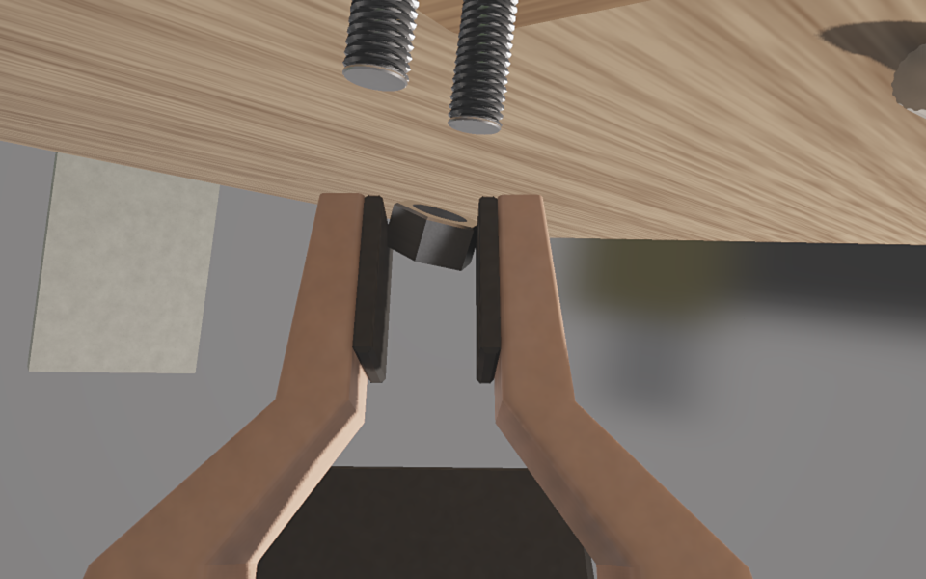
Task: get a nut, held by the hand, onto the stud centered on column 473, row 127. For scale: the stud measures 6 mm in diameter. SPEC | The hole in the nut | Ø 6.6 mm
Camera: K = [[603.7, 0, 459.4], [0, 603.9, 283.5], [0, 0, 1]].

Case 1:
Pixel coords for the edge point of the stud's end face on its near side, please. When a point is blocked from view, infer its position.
(475, 120)

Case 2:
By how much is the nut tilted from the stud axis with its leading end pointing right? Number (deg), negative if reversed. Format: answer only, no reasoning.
9

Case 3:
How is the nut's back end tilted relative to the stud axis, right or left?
left

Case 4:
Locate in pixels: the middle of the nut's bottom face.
(440, 212)

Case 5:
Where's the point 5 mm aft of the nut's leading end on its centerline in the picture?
(428, 253)

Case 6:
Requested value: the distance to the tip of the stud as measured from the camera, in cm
6.7 cm

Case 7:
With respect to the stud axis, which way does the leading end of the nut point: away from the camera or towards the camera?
towards

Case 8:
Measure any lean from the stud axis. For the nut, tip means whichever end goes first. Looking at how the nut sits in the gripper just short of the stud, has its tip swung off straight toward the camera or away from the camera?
Its tip has swung 15° toward the camera.

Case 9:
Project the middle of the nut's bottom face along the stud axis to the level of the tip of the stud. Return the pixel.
(449, 137)

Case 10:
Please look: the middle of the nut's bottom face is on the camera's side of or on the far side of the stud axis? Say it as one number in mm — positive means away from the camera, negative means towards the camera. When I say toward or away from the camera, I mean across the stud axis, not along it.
5.7

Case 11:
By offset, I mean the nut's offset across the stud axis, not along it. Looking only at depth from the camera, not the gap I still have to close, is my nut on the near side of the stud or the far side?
It's on the far side.

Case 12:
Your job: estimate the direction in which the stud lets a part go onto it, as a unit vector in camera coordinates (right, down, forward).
[0.13, -0.99, 0.01]

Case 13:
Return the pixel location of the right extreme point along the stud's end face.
(500, 131)

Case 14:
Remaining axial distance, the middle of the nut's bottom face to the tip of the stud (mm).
8.8 mm

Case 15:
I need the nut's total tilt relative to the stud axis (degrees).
18
